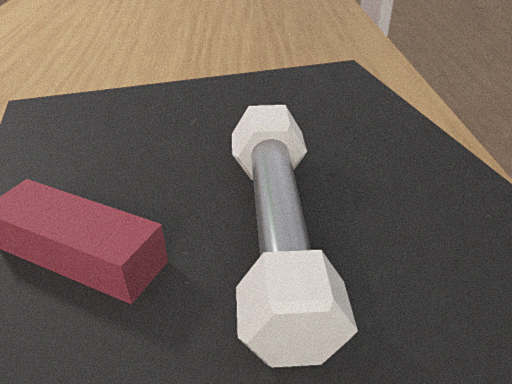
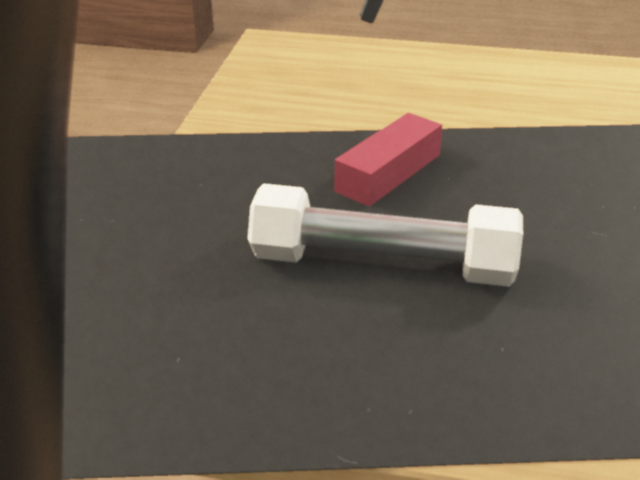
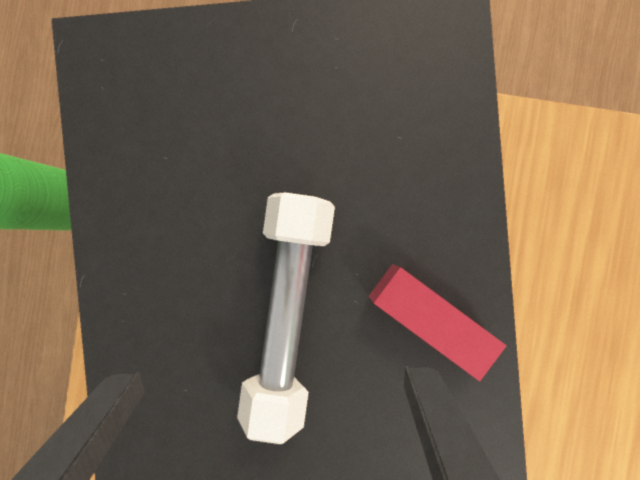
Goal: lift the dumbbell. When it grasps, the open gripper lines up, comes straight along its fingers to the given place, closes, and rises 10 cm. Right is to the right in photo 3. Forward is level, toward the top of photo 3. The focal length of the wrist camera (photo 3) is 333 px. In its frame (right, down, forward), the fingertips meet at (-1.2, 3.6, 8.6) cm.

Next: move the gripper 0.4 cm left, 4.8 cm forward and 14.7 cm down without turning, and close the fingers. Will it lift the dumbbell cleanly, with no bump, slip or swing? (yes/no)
no

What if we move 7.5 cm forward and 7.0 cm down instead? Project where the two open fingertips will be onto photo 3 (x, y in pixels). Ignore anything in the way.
(221, 155) and (367, 151)

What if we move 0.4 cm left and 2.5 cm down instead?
(170, 348) and (372, 344)
